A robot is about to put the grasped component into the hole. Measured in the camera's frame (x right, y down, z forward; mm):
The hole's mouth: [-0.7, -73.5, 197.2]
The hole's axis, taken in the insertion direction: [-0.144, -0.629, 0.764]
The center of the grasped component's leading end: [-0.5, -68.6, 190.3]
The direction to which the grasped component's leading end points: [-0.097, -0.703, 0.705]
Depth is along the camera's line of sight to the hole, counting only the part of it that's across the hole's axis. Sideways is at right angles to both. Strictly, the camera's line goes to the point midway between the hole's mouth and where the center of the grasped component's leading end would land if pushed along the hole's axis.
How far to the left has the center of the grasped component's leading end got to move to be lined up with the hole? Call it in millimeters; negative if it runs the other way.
-0.8

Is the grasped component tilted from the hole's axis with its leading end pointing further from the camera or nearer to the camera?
nearer

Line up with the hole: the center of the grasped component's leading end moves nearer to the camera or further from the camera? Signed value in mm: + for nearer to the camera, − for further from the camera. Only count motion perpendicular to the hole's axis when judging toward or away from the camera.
-0.9

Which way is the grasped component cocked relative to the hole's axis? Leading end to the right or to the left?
right
